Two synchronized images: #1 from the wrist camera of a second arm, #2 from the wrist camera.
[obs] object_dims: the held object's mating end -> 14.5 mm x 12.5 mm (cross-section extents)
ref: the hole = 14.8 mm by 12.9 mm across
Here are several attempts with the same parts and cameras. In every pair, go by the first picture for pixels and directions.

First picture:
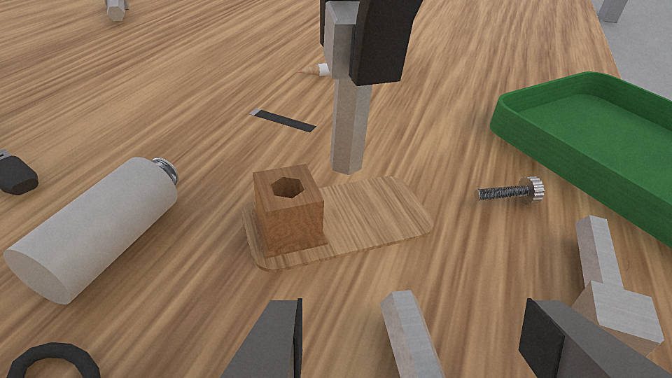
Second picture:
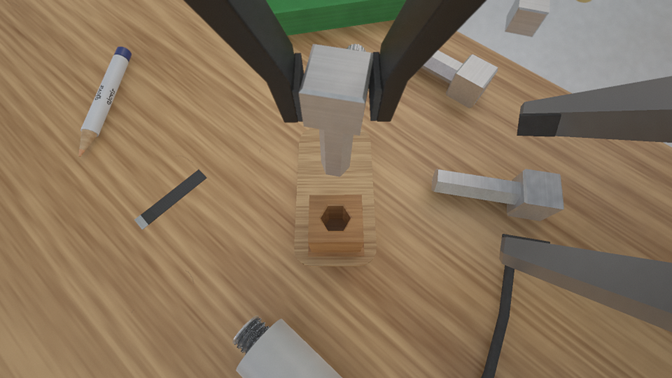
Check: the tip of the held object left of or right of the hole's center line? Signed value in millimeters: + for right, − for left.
24.4
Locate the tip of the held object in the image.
(345, 164)
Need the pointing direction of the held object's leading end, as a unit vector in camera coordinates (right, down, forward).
[-0.06, 0.75, 0.66]

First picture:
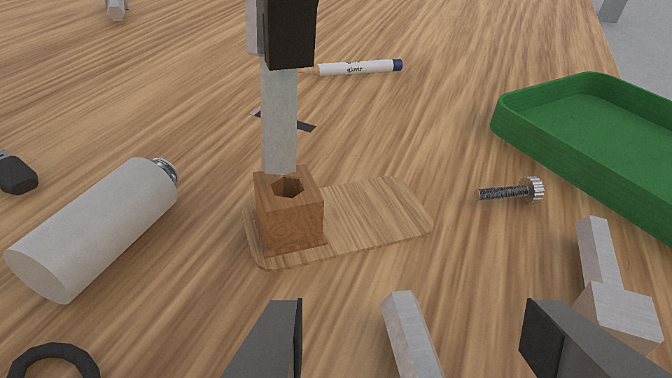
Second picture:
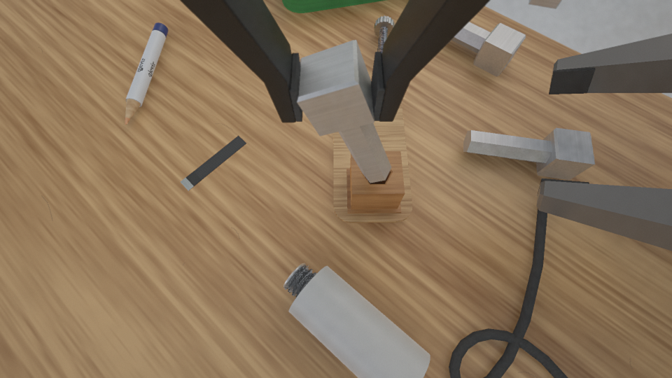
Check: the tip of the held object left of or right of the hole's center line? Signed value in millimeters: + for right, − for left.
-3.3
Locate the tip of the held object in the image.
(278, 170)
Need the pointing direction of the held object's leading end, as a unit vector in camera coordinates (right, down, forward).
[-0.05, 0.94, 0.33]

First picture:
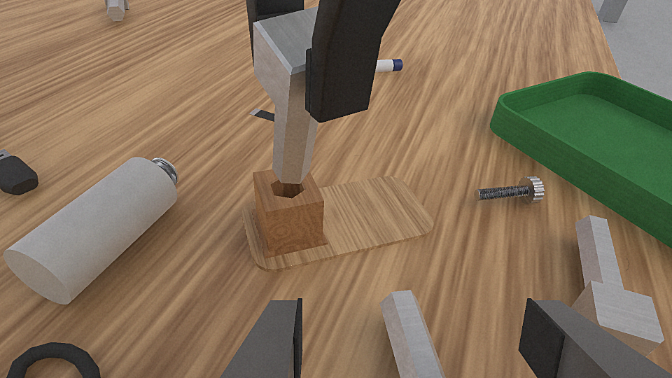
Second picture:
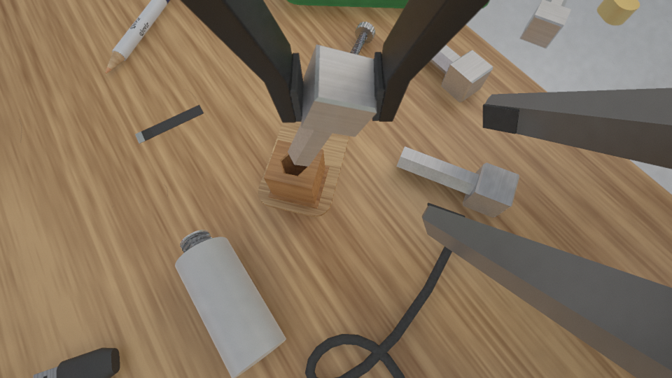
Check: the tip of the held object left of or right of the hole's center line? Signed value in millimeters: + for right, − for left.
1.6
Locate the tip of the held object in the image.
(290, 169)
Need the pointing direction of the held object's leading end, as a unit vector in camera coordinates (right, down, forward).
[-0.16, 0.51, 0.85]

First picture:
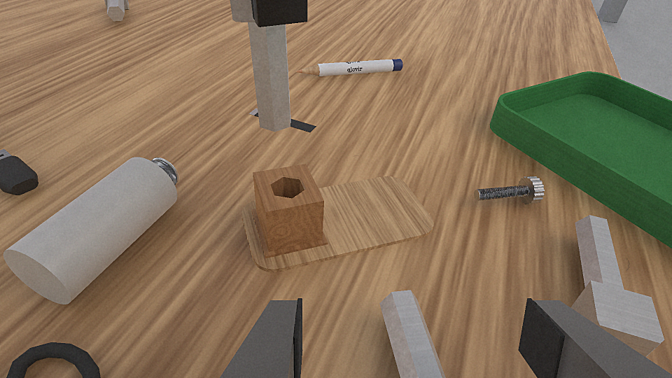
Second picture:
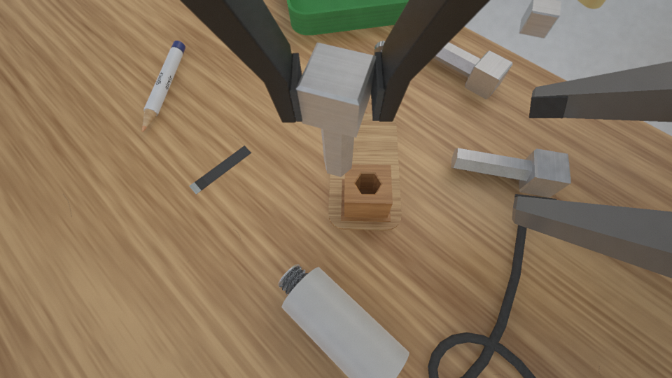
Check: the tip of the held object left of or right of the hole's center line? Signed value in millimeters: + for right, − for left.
-4.0
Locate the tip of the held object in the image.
(275, 122)
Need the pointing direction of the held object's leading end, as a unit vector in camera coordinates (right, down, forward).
[-0.03, 0.75, 0.66]

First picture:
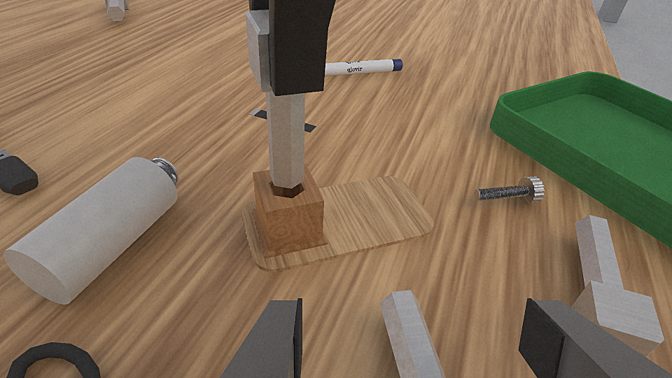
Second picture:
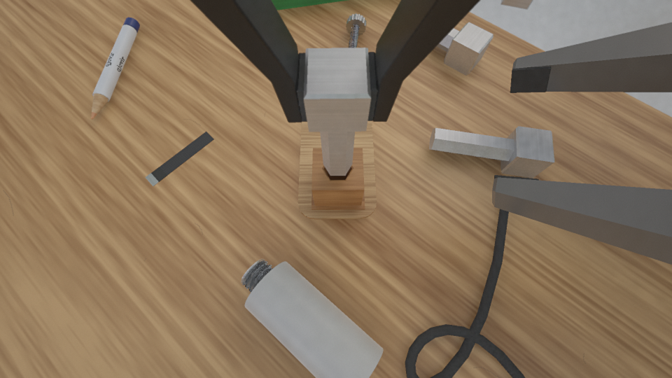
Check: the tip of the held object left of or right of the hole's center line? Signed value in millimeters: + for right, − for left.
0.0
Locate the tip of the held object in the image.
(287, 177)
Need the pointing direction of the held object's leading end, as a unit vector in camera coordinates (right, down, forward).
[-0.06, 0.77, 0.64]

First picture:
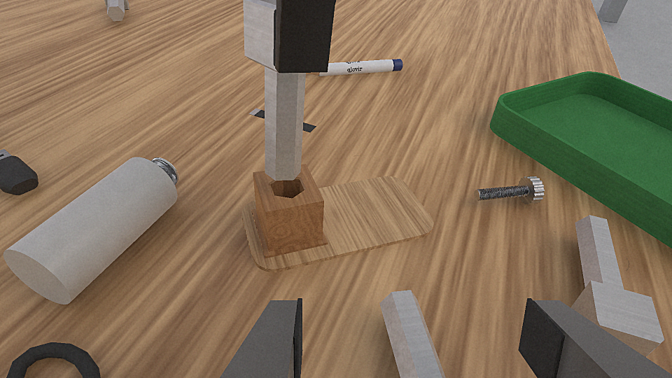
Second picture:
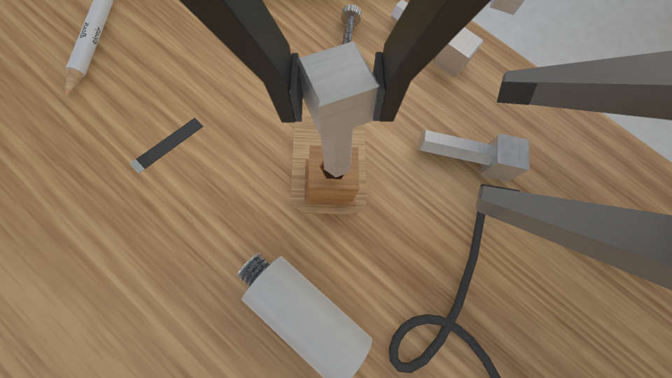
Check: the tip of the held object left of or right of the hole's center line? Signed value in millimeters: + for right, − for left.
-1.6
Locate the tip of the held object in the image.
(282, 172)
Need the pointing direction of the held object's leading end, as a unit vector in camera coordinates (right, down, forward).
[-0.09, 0.84, 0.53]
